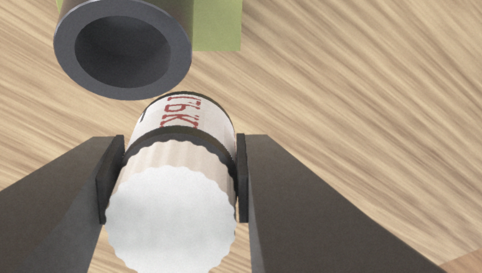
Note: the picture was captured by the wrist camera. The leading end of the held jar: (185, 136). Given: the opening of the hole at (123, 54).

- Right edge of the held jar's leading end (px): (226, 141)
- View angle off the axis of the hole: 42.5°
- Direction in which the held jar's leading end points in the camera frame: [0.00, -0.33, 0.94]
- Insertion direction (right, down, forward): [-0.01, -0.75, 0.66]

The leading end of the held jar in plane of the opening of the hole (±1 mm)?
No
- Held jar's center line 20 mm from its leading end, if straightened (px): (183, 203)
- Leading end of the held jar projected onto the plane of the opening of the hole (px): (188, 67)
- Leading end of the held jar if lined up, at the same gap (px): (113, 123)

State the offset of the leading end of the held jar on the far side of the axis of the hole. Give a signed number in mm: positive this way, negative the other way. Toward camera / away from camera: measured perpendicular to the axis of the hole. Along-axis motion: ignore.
3

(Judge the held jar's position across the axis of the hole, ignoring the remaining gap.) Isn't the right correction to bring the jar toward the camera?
Yes

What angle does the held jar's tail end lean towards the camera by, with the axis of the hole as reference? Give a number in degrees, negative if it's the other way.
28.6

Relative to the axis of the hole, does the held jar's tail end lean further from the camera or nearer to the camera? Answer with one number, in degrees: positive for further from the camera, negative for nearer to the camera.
-28.6
